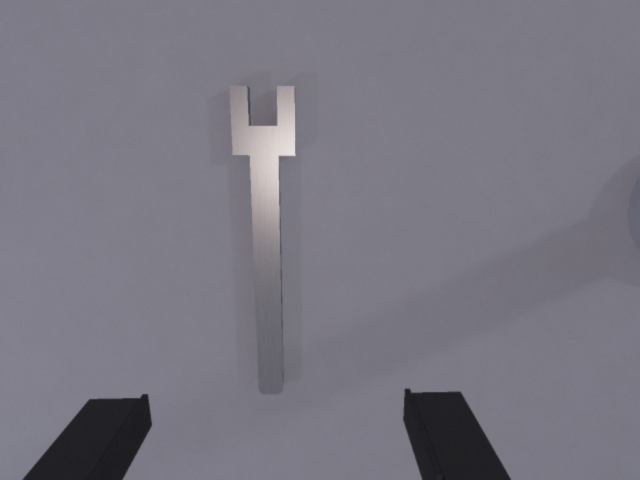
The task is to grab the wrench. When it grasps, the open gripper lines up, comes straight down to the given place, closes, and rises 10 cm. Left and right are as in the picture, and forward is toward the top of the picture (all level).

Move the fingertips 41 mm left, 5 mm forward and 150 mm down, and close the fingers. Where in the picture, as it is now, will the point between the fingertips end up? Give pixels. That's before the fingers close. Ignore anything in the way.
(230, 241)

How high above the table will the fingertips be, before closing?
5 mm

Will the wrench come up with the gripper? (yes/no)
yes

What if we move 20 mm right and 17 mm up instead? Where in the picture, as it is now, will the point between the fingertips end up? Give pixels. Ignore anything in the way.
(361, 454)

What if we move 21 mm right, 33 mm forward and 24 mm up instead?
(374, 340)
